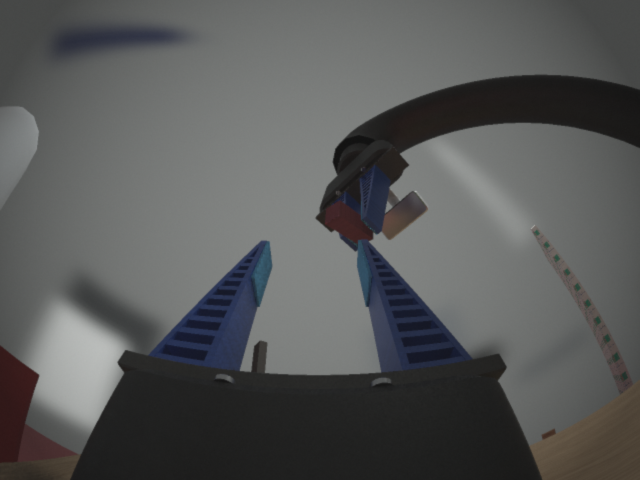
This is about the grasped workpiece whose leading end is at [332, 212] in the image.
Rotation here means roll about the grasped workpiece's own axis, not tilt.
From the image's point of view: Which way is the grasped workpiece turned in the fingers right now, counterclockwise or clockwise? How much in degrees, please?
clockwise, 16.7°
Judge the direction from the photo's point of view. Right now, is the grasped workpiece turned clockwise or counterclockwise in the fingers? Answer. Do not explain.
clockwise
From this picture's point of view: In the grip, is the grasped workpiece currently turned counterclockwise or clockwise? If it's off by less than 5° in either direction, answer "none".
clockwise
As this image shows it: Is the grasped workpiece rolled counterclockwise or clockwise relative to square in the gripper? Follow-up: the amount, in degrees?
clockwise, 16.7°
